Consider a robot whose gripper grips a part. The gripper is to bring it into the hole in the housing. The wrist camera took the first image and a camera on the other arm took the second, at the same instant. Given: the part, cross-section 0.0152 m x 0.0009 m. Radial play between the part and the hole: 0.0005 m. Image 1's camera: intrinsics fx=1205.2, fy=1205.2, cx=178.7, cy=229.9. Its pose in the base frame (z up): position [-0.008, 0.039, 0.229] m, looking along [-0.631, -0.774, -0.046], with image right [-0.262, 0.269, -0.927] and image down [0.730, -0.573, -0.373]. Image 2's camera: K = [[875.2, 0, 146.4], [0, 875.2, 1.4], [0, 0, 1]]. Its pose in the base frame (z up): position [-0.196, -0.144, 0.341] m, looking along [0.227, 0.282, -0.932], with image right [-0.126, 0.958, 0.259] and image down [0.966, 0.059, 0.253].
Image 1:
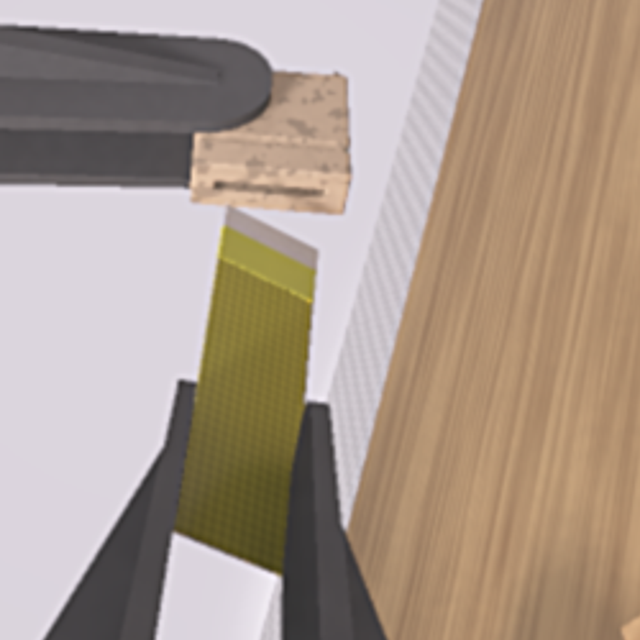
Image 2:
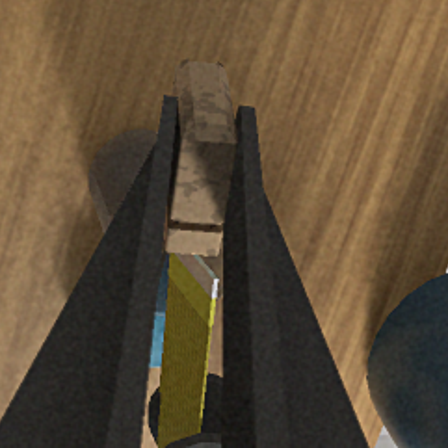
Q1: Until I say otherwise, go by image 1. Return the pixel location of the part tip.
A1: (271, 228)
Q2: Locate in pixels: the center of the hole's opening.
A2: (269, 191)
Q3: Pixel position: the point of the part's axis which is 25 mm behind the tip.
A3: (255, 368)
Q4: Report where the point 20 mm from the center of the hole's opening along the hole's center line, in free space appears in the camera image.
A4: (267, 297)
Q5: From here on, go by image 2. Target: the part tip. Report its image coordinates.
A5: (194, 253)
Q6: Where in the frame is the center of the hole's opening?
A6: (188, 210)
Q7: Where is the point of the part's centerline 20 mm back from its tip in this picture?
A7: (185, 343)
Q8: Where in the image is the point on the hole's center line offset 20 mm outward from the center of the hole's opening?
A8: (174, 297)
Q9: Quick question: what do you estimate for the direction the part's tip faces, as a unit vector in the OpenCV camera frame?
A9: [0.06, -0.94, -0.35]
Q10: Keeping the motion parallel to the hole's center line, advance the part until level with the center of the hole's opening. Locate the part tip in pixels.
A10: (201, 210)
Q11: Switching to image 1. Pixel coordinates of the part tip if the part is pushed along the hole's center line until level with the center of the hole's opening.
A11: (272, 180)
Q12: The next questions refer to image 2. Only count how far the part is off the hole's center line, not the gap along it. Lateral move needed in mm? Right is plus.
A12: -2.3 mm
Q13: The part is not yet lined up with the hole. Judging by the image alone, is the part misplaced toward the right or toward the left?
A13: Toward the right
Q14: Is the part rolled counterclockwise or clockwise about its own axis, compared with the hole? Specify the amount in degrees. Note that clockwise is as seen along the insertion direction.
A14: 26° clockwise
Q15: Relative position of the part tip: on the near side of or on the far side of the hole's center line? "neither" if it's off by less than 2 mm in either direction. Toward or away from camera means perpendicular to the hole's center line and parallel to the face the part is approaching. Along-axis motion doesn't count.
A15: neither
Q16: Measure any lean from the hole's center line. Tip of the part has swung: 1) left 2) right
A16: 1
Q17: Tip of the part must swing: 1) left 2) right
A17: 2
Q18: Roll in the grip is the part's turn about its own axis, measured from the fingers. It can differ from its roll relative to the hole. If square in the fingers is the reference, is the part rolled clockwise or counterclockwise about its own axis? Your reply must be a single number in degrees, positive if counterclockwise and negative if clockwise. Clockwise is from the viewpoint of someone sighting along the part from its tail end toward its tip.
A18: -24
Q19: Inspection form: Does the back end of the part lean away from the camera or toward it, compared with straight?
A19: The back end leans 4° toward the camera.
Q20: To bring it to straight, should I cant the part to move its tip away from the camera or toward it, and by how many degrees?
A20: Tip toward the camera, 4°
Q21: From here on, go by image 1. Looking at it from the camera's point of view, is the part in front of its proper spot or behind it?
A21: front
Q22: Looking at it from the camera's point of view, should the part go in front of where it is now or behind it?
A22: behind
